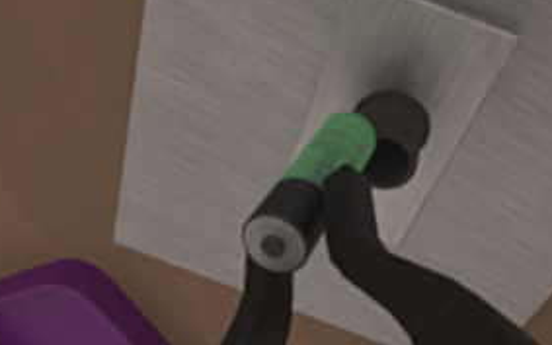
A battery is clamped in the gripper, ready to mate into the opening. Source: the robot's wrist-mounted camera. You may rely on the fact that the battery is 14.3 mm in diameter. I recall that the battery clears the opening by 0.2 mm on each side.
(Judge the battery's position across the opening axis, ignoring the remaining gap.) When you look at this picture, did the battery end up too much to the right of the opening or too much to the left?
left
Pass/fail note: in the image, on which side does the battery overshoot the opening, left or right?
Left
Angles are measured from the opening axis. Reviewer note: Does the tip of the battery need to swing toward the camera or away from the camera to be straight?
The tip needs to swing 6° toward the camera.
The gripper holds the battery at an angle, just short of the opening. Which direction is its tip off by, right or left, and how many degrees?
Right, 9 degrees
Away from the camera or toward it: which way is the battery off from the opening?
toward
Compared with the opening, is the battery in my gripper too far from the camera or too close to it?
It's too close to the camera.
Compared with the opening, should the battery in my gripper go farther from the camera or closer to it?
It should go farther from the camera.
